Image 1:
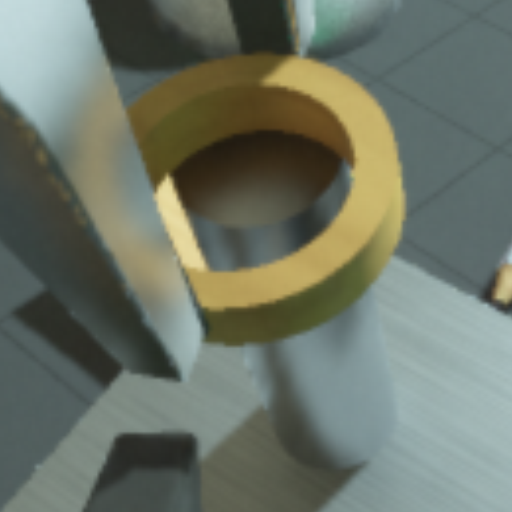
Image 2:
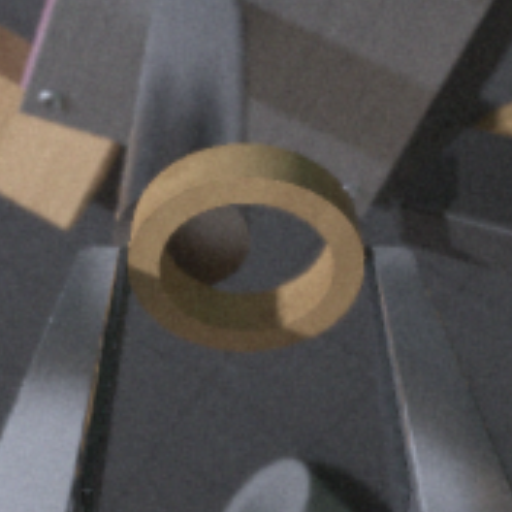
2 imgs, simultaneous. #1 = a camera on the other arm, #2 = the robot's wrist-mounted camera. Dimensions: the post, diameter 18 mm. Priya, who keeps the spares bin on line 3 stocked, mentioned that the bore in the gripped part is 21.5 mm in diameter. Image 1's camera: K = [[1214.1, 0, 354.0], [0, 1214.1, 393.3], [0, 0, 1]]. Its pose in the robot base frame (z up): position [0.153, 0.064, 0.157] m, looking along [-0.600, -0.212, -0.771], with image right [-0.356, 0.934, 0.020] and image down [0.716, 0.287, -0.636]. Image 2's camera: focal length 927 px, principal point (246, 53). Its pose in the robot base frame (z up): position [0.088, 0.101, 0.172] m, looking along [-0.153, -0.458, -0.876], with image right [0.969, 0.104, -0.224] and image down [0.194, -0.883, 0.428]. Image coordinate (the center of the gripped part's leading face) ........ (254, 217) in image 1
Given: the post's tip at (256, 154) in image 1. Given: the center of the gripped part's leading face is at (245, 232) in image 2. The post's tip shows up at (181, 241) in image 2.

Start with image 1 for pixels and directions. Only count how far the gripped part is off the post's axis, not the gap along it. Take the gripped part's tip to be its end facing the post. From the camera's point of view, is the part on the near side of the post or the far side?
The near side.
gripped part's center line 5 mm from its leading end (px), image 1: (243, 185)
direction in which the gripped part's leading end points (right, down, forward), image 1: [0.13, 0.47, 0.88]
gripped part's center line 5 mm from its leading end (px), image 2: (246, 260)
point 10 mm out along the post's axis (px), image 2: (177, 297)
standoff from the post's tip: 1 mm
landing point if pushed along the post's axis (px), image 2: (245, 225)
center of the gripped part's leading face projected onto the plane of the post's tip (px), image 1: (256, 225)

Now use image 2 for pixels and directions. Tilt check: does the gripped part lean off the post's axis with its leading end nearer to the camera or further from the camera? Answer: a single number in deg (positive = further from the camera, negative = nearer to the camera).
0
